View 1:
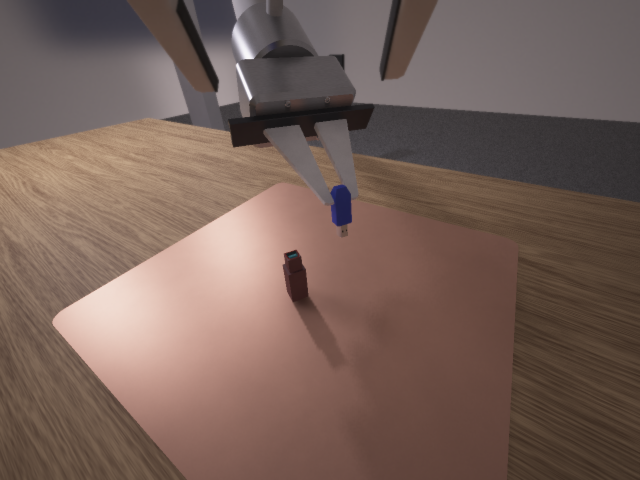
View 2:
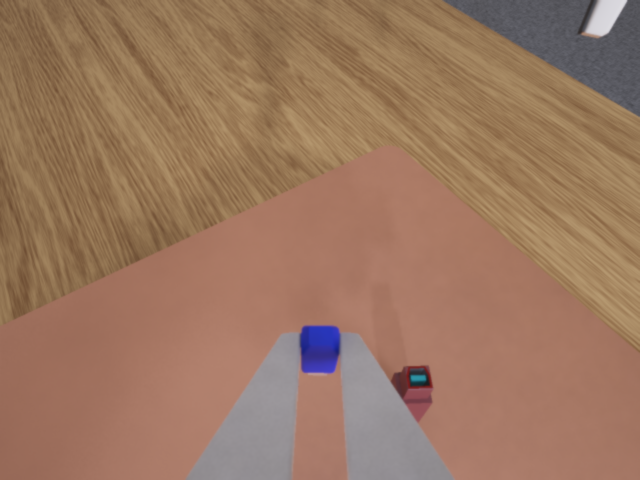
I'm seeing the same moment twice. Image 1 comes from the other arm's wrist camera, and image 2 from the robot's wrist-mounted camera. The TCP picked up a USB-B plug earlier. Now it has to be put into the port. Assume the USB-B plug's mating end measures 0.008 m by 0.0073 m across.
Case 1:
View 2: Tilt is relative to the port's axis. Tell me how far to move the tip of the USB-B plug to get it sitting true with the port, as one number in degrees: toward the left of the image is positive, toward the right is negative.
-3°
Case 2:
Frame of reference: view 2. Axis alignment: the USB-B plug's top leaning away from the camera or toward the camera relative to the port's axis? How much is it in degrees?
toward, 6°
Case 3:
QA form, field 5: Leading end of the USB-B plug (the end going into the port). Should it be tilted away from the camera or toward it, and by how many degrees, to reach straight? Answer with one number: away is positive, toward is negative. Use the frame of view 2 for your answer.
-6°
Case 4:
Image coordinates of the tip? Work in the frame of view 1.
[342, 235]
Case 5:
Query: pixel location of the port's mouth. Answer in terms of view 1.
[292, 254]
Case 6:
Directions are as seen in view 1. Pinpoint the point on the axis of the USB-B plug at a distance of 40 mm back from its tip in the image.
[339, 189]
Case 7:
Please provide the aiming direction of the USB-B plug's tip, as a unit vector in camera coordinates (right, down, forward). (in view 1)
[0.10, 0.85, 0.51]
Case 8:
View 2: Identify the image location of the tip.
[317, 366]
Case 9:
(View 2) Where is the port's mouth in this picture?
[418, 377]
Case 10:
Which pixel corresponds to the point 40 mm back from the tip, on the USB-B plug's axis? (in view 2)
[320, 337]
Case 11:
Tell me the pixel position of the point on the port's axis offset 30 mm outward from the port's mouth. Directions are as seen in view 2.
[434, 349]
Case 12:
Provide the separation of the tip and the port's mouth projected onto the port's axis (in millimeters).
7 mm
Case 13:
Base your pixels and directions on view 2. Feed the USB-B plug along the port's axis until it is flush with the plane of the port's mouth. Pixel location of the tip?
[317, 372]
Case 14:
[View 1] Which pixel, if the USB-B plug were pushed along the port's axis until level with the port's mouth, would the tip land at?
[342, 241]
